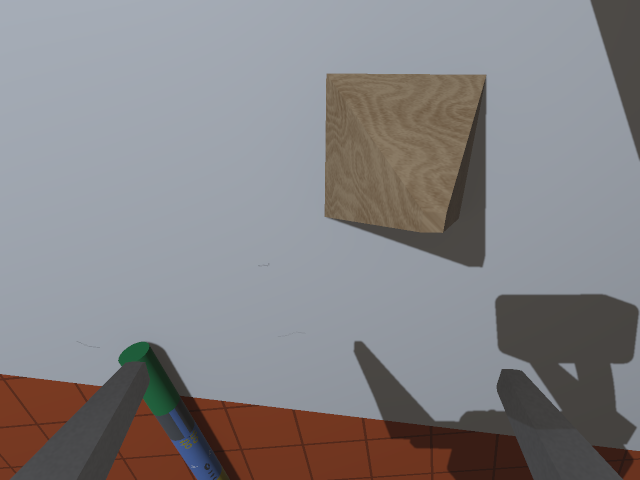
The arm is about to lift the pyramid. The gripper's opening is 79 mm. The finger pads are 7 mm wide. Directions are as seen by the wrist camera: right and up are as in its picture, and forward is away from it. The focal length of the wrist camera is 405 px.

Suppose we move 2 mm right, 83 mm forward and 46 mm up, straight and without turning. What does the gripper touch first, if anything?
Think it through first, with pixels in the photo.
Path of the gripper's tip: (322, 374) to (325, 201)
Height above the table: 97 mm to 2 mm
After 71 mm, a finger hits the pyramid at (431, 222).
Answer: The pyramid

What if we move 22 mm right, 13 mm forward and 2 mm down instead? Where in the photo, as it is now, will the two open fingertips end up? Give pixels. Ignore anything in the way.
(255, 361) and (563, 367)

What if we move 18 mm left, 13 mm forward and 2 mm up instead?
(99, 345) and (405, 351)

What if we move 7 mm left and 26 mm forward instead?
(162, 341) and (434, 346)
